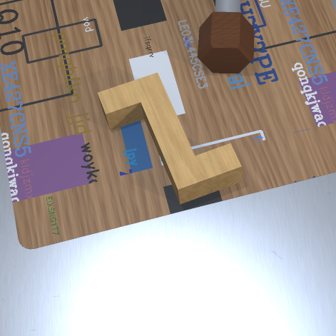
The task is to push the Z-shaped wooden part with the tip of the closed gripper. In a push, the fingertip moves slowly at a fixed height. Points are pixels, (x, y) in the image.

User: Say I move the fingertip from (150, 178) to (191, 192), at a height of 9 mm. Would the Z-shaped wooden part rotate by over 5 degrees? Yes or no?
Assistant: Yes
